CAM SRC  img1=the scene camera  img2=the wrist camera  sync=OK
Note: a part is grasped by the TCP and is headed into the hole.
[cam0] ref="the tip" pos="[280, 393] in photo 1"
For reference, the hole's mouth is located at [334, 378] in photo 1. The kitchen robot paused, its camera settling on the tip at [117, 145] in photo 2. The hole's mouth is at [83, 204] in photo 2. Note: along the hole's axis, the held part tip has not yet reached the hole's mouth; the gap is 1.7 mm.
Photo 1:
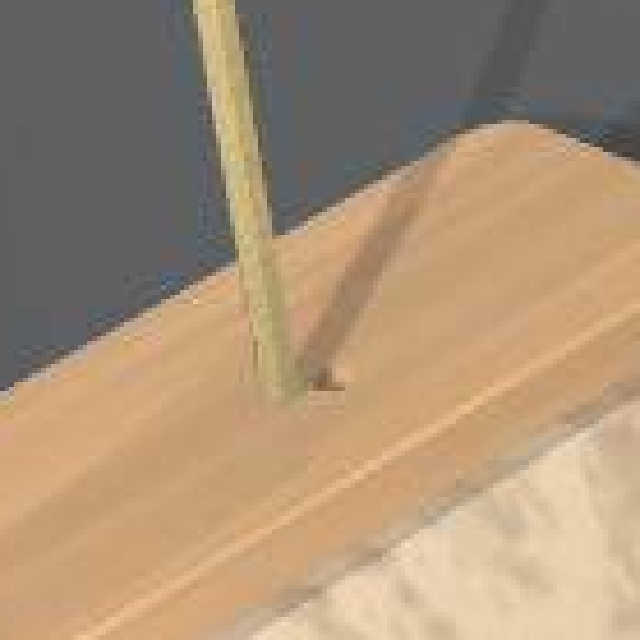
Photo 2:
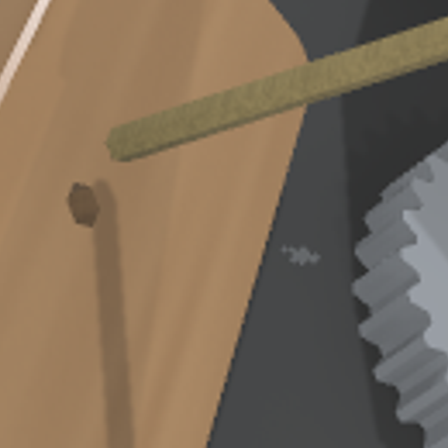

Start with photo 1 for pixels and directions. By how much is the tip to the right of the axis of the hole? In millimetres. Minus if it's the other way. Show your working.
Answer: Tip at [280, 393], hole at [334, 378]
Gap along the axis ≈ 1.7 mm
Pushed straight in, it lands at [284, 412]
Its miss has a component of 55.8 px left
Scale that way ≈ 13.06 px/mm
Offset = 55.8 / 13.06 = 4.3 mm
=> -4.3
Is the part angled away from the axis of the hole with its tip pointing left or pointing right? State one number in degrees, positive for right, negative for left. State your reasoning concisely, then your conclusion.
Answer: Tip at [280, 393]
30 mm back along its center line: [219, 37]
If it were straight, that would be at [204, 42]
The difference has a component of 15.3 px right
At about 13.9 px/mm, that's 15.3 / 13.9 = 1.1 mm
Its back end leans asin(1.1 / 30) = 2° that way, so its tip points left
=> -2
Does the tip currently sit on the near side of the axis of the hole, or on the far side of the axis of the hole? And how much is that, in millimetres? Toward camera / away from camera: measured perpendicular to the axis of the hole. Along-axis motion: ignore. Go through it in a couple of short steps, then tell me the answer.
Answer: Photo 1: tip at [280, 393], hole at [334, 378]
Photo 2: tip at [117, 145], hole at [83, 204]
Let g be the gap along the axis, d the offset away from photo 1's camera, and s the offset to the right in photo 1
s ≈ -4.3 mm
In photo 1 it looks -0.3 mm out along the axis: 0.86 g + 0.51 d = -0.3
In photo 2 it looks -3.7 mm across the axis (down is positive): 1.0 d + 0.07 s = -3.7
Solving: g = 1.7 mm, d = -3.4 mm
=> near side, 3.4 mm
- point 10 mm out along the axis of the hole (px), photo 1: [311, 267]
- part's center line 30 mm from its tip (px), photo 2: [428, 44]
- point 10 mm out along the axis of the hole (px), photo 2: [187, 169]
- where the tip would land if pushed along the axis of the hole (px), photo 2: [99, 151]
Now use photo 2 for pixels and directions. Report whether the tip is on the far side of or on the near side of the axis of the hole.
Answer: far side
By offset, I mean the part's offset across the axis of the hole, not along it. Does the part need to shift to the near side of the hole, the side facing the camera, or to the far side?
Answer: near
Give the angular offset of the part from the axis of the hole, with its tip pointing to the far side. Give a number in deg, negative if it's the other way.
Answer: 2
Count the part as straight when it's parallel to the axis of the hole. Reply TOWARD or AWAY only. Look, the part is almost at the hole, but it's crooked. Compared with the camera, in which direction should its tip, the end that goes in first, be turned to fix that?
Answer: TOWARD
